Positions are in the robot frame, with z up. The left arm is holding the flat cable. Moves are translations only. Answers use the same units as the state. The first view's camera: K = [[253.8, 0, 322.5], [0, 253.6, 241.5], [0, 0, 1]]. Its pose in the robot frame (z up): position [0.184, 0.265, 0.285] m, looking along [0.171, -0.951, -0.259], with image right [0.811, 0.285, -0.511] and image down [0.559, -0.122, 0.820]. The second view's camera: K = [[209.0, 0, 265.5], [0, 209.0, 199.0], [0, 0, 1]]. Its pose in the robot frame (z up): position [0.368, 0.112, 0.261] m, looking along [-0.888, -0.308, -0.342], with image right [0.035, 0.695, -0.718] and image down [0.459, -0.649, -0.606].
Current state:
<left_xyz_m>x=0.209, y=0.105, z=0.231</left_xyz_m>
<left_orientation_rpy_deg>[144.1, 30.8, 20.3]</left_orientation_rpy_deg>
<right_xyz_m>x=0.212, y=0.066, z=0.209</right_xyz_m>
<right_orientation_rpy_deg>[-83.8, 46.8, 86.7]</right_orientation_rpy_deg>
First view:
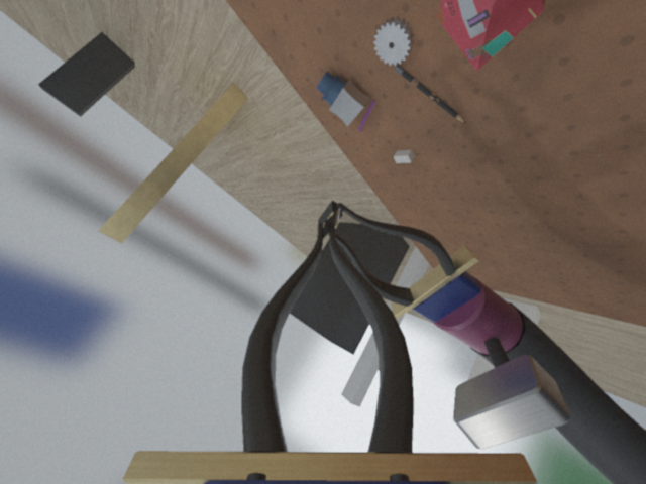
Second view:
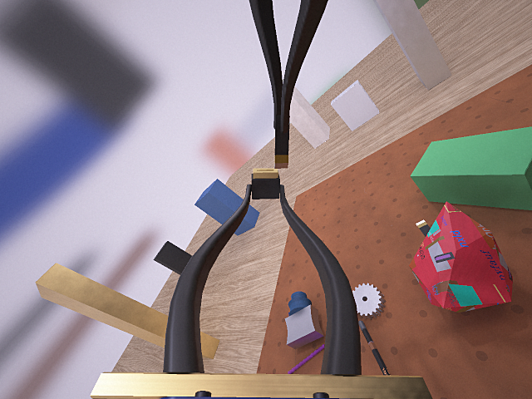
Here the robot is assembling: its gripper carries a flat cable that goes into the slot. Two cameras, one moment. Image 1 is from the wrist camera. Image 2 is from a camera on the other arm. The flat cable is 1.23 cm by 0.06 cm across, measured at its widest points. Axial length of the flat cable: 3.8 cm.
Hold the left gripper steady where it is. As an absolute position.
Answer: x=0.209, y=0.105, z=0.231
